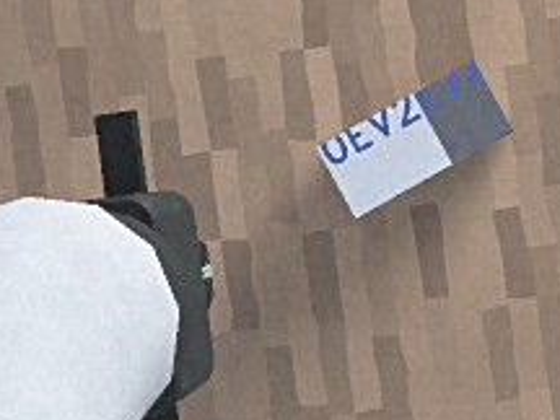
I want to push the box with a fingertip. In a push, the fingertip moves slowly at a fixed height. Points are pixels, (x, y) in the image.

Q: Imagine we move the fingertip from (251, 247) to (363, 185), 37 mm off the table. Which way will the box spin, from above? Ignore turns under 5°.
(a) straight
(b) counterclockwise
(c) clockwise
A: a
